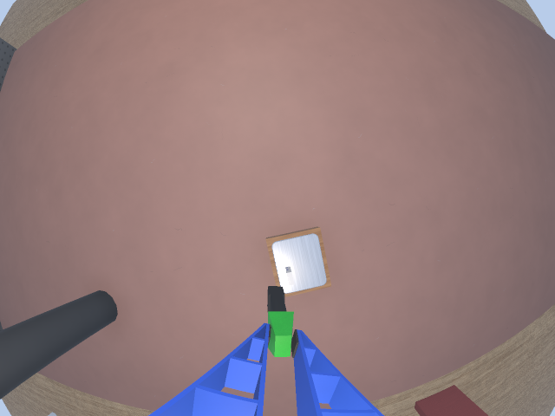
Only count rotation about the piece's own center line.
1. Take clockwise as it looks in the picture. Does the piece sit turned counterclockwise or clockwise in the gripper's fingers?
Counterclockwise

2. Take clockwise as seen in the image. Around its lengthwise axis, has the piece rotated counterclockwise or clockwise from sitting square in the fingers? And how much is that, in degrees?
Counterclockwise, 11 degrees

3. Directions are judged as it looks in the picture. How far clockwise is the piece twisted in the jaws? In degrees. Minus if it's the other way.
-11
